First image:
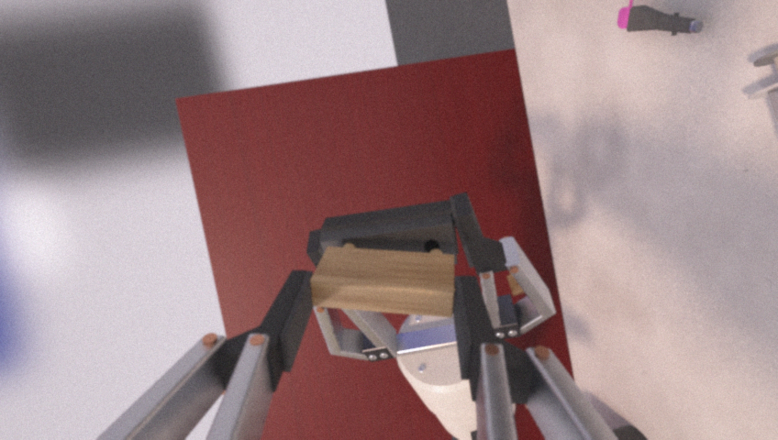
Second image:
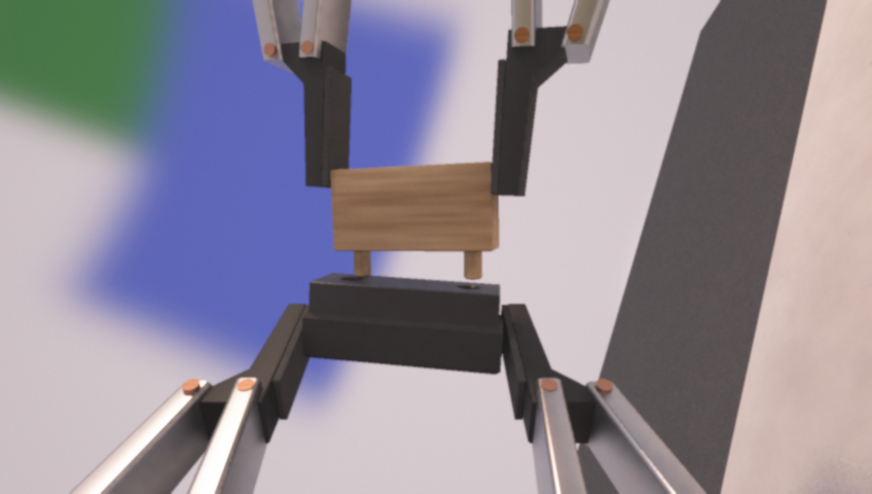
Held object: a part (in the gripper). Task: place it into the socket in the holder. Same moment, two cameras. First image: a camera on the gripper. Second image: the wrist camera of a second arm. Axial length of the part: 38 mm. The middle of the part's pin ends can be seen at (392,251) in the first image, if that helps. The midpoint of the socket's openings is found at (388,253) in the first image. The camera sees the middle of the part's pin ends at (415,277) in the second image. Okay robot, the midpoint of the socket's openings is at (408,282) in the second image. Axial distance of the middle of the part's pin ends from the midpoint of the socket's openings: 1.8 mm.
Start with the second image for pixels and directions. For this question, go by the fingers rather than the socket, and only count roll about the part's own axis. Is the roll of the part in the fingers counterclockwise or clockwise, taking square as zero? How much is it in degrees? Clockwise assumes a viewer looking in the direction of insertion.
0°

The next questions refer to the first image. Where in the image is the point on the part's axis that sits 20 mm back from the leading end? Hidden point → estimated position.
(386,274)

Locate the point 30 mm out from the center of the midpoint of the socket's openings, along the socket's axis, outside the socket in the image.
(384,288)

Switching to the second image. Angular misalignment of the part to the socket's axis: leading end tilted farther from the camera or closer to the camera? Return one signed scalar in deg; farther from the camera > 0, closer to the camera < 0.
-1

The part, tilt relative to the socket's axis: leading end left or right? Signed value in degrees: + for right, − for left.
4

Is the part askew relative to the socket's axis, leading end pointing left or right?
right

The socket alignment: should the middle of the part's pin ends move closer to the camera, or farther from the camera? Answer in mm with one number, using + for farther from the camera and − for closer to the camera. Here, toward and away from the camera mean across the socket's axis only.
-1.3

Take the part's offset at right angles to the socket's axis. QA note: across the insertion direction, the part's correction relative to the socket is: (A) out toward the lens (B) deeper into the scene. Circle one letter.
A

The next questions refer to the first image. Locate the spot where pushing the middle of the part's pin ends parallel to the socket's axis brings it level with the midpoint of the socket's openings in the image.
(392,249)

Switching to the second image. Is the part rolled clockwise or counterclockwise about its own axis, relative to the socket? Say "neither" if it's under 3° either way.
clockwise

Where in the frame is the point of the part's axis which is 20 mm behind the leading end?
(414,220)

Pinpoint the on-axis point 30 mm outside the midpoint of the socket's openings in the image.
(412,196)

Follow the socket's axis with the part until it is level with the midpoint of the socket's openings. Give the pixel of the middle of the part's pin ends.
(415,282)

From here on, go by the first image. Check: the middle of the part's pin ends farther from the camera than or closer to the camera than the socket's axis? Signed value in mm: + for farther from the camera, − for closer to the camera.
-2.2

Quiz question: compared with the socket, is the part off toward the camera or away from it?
Toward it

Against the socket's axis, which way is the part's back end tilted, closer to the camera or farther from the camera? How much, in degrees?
1° farther
